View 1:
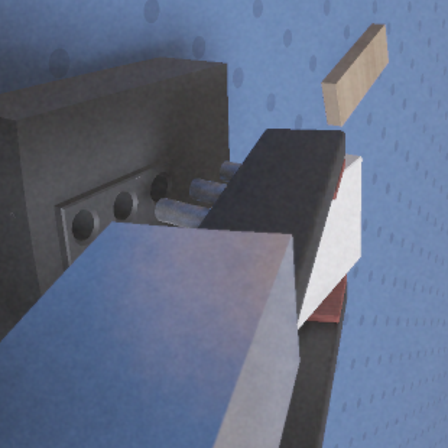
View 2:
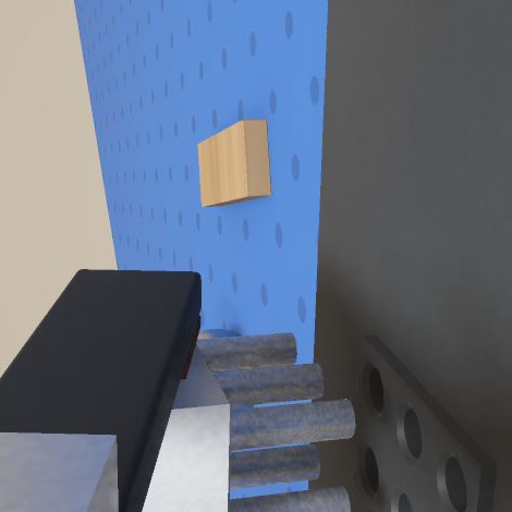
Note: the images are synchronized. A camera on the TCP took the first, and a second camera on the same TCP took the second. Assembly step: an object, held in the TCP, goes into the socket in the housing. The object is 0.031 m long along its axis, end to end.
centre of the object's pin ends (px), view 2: (316, 421)
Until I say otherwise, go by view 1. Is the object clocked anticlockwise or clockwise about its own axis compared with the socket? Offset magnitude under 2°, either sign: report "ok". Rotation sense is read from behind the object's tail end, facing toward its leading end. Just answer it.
anticlockwise
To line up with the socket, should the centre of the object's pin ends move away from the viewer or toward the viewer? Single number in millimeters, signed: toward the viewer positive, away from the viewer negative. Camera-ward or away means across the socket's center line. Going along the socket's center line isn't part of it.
14
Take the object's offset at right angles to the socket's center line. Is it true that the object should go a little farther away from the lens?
No
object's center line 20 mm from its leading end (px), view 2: (172, 436)
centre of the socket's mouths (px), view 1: (128, 233)
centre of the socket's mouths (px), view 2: (405, 476)
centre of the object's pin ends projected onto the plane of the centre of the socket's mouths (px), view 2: (359, 416)
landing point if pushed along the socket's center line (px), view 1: (174, 208)
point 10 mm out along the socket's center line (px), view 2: (329, 487)
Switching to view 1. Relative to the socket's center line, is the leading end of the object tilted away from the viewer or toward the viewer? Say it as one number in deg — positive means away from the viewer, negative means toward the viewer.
-1
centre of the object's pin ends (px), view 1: (197, 214)
